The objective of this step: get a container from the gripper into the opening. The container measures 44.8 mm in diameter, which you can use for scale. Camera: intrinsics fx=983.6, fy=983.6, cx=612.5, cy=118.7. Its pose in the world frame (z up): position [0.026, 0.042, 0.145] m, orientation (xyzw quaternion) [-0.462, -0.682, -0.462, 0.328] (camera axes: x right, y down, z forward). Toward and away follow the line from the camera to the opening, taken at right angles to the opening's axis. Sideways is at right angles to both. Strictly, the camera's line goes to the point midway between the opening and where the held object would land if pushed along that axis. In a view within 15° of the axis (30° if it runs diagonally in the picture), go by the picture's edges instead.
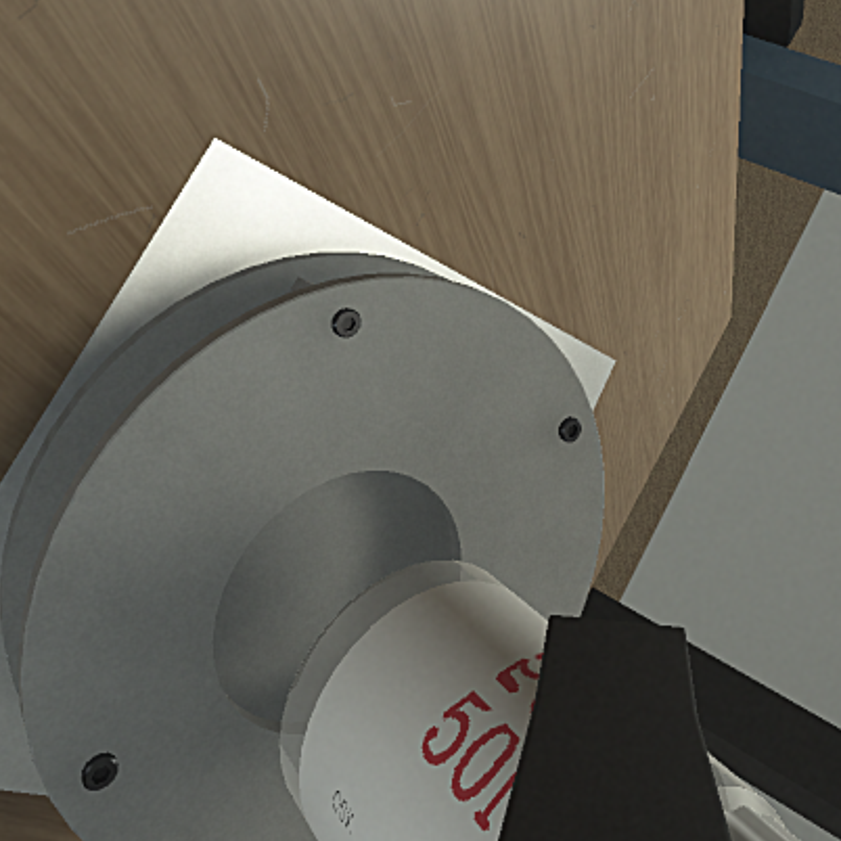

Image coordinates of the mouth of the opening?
(347, 600)

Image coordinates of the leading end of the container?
(405, 686)

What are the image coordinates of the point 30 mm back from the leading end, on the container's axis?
(494, 789)

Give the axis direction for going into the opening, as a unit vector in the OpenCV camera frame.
[-0.61, -0.06, 0.79]

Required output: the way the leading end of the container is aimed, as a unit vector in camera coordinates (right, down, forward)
[-0.61, -0.05, 0.79]

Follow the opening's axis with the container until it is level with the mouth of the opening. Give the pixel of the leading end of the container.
(333, 603)

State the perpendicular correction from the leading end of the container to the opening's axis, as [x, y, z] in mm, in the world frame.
[-0.7, 2.3, 1.3]

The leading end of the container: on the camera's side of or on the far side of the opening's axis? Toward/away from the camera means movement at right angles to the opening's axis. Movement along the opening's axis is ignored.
camera's side

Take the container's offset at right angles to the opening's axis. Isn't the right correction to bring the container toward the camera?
No

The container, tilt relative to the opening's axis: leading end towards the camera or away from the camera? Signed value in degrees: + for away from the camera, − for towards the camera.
1

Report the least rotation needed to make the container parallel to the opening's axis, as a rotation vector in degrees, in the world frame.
[0, 0, 0]
